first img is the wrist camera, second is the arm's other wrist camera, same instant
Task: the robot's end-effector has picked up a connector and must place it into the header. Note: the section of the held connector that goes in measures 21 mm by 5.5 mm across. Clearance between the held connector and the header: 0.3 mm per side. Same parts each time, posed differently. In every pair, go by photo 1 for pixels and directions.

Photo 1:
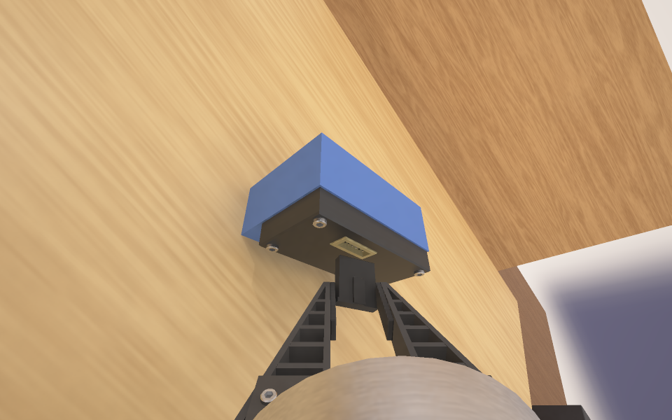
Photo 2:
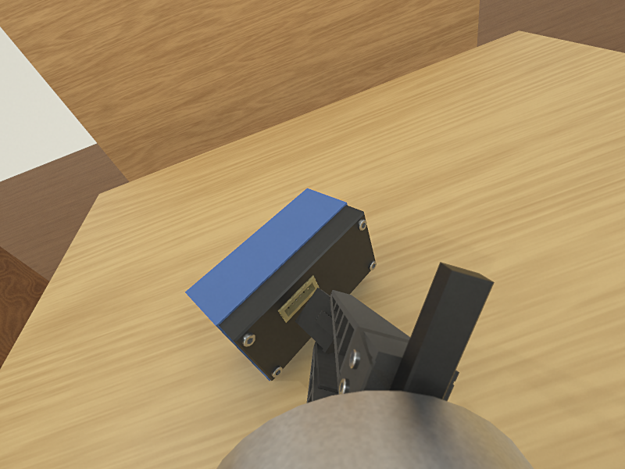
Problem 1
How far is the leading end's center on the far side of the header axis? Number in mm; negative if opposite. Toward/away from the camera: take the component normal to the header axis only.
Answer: -0.2
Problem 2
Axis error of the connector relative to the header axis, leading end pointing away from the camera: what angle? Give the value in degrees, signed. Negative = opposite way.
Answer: 5
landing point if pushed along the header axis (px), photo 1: [354, 249]

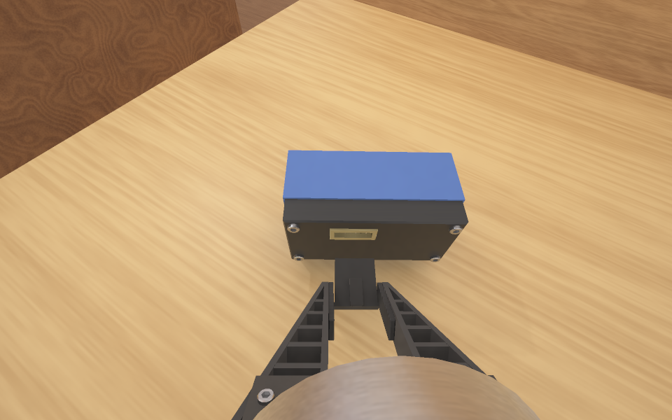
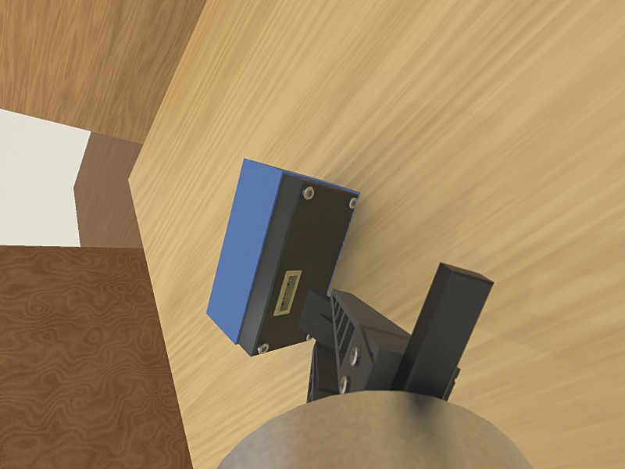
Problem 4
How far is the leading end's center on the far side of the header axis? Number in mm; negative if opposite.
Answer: 0.0
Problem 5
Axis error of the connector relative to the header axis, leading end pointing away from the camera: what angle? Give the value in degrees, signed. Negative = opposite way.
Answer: 0
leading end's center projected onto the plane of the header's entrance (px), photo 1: [353, 235]

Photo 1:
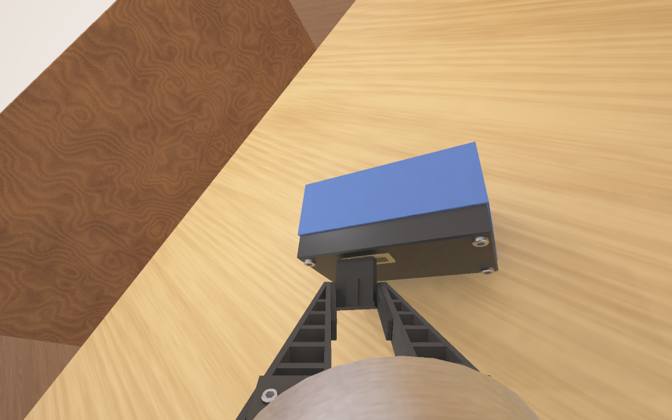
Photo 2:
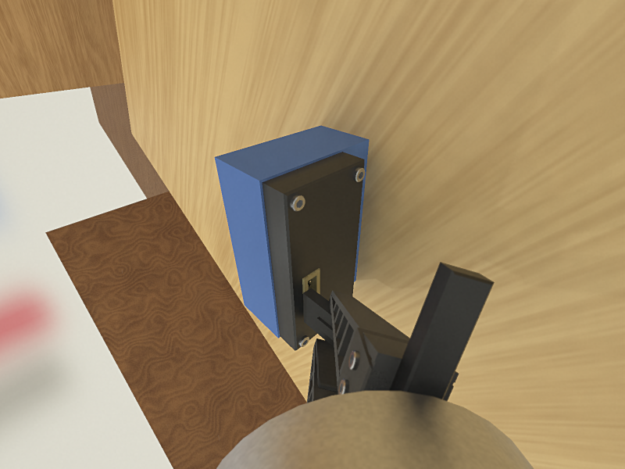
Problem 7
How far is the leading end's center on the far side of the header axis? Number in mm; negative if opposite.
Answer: -1.9
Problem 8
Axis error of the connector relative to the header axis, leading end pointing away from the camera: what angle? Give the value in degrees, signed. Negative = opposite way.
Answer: 1
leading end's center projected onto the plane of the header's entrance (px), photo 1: [356, 259]

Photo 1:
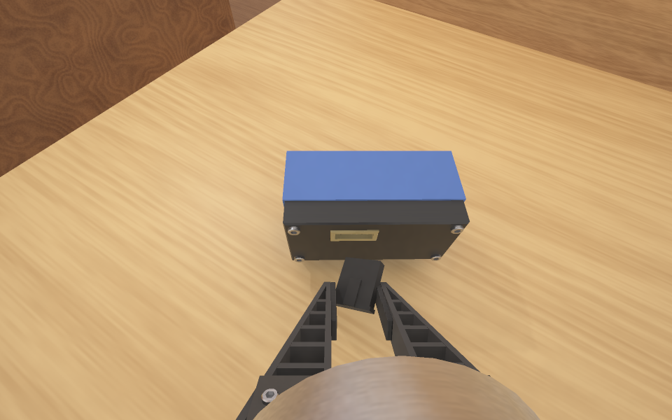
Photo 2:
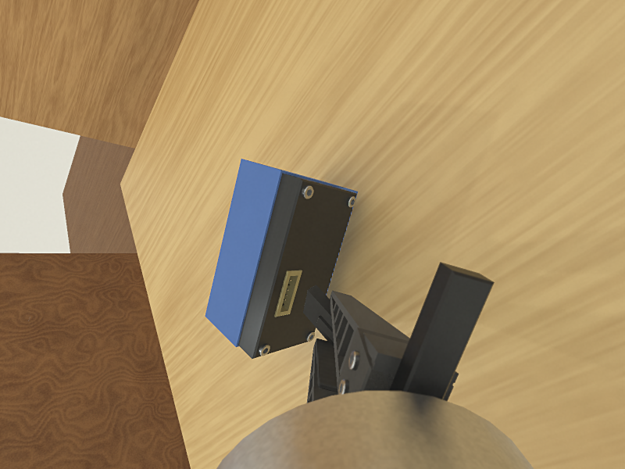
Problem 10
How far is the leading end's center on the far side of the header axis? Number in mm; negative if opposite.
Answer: -0.9
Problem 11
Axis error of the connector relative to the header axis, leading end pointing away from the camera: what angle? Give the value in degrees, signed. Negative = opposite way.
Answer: -3
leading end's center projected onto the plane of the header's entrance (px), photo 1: [362, 235]

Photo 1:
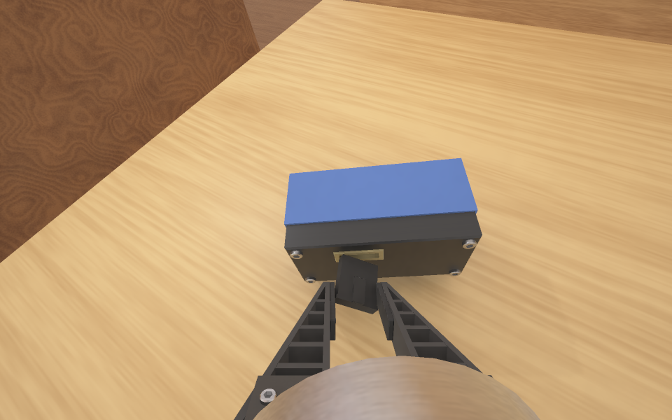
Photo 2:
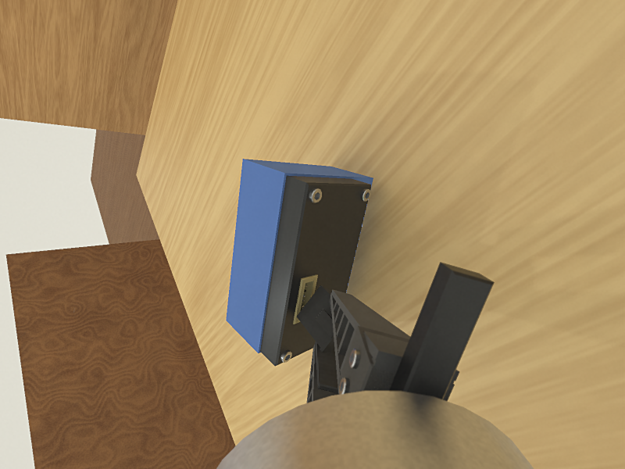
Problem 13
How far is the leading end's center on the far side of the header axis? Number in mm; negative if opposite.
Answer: 1.8
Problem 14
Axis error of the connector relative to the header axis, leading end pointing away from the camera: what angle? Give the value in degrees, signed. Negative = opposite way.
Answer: 9
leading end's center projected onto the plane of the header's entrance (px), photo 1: [358, 258]

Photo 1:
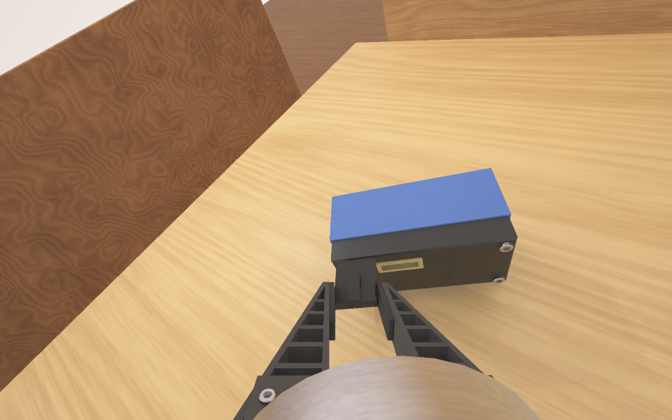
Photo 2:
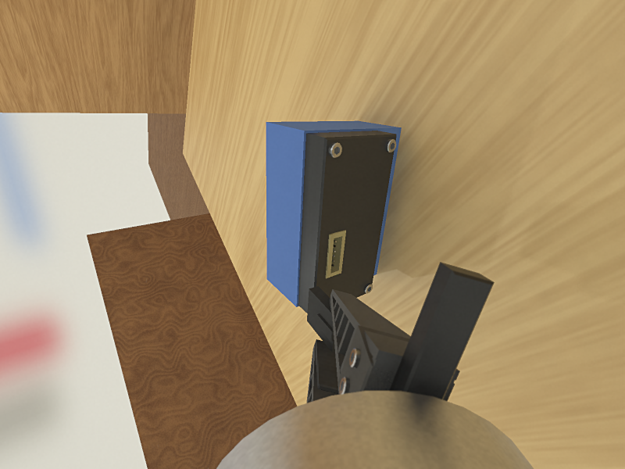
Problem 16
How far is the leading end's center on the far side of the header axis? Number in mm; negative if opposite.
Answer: -15.1
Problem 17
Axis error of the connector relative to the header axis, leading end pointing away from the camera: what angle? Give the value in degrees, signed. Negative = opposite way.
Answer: 7
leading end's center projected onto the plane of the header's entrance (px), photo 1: [356, 254]
